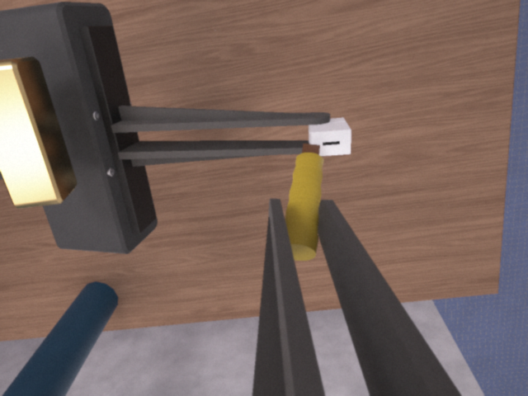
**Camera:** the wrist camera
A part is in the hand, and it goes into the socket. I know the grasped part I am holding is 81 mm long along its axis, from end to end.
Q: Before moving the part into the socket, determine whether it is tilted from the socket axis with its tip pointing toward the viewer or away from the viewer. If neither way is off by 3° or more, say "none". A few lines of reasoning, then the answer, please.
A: Tip at x=311, y=145
50 mm back along its center line: x=304, y=200
If it were straight, that would be at x=320, y=183
The difference has a component of 12.3 px away from the viewer
At about 2.48 px/mm, that's 12.3 / 2.48 = 5.0 mm
Its back end leans asin(5.0 / 50) = 6° that way, so its tip points toward the viewer
=> toward
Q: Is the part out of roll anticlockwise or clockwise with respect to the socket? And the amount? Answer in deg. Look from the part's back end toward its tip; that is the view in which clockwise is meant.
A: 7° clockwise
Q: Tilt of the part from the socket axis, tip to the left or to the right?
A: right
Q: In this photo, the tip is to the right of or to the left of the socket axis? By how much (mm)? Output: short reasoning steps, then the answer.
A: Tip at x=311, y=145, socket at x=331, y=143
Gap along the axis ≈ 1.4 mm
Pushed straight in, it lands at x=311, y=144
Its miss has a component of 19.2 px to the left
Scale that way ≈ 2.11 px/mm
Offset = 19.2 / 2.11 = 9.1 mm
=> 9.1 mm left
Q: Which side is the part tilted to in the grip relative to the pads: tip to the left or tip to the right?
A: right
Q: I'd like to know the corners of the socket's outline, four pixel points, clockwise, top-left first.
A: x=322, y=142, x=339, y=141, x=339, y=144, x=322, y=145
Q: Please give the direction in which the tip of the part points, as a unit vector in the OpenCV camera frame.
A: [0.17, -0.55, 0.82]
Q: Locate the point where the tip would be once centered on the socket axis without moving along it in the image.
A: x=331, y=144
